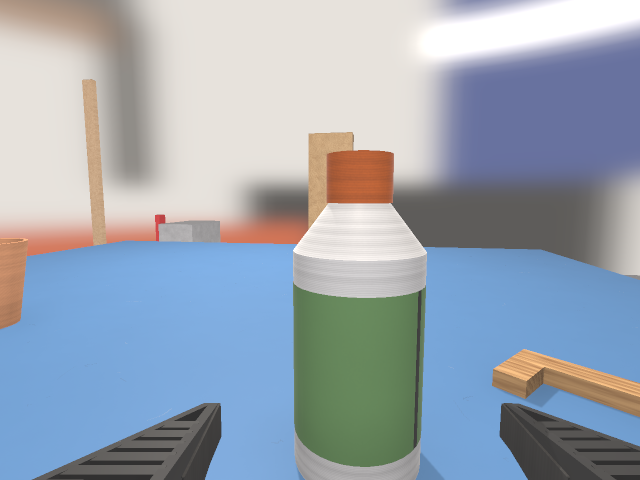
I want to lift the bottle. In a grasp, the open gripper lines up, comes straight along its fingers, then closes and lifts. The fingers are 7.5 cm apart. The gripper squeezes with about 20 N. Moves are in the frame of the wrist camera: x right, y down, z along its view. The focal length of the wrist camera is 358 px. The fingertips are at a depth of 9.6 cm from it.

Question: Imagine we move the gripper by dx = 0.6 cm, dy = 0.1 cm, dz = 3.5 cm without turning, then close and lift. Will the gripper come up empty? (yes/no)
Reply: yes

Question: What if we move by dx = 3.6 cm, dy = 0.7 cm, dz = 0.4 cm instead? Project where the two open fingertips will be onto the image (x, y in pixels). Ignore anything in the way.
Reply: (355, 438) and (623, 438)

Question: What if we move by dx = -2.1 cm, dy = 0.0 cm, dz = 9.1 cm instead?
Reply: (229, 332) and (373, 332)

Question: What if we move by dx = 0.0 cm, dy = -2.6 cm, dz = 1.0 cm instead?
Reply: (230, 316) and (483, 316)

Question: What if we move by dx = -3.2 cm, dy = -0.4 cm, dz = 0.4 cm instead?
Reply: (111, 397) and (378, 397)

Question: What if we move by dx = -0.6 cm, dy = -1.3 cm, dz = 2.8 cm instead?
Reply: (227, 341) and (443, 341)

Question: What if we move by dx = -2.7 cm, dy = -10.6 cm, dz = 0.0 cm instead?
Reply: (119, 24) and (398, 24)
